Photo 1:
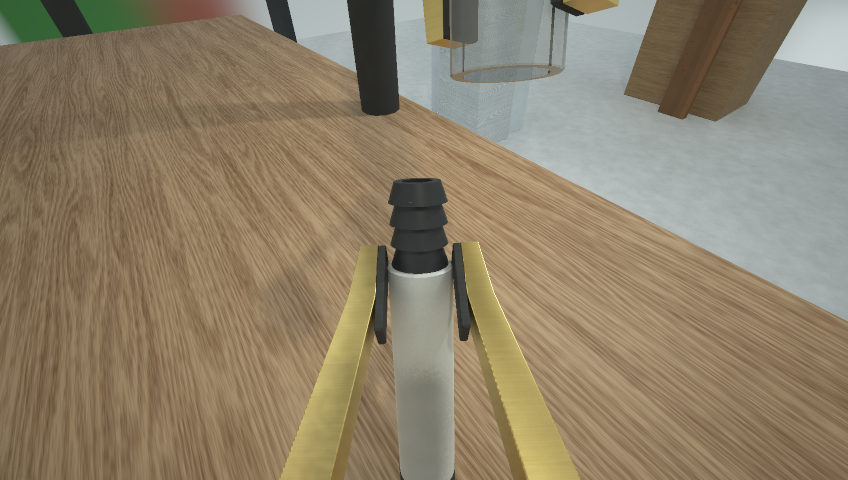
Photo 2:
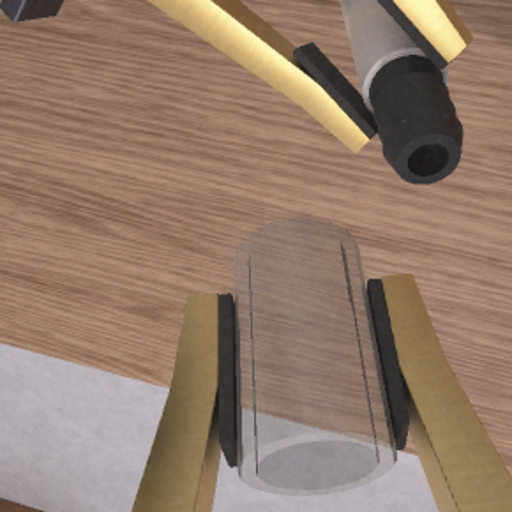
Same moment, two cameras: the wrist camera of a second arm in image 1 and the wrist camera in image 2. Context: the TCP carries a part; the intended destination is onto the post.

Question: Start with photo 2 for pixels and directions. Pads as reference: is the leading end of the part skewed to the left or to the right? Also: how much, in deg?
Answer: 0 deg
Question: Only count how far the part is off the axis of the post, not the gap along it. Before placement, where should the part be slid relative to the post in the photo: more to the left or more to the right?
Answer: It should be slid more to the right.
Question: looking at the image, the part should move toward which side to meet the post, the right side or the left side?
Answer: the right side
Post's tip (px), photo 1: (417, 180)
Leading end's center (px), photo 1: (505, 75)
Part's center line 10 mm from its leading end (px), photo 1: (507, 19)
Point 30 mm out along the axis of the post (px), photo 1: (413, 63)
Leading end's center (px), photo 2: (297, 260)
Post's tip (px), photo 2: (428, 160)
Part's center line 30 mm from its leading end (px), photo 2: (312, 412)
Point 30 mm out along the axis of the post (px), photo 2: (463, 273)
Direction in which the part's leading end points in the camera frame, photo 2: [-0.09, -0.78, 0.62]
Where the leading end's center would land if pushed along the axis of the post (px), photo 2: (288, 173)
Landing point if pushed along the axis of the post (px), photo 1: (501, 189)
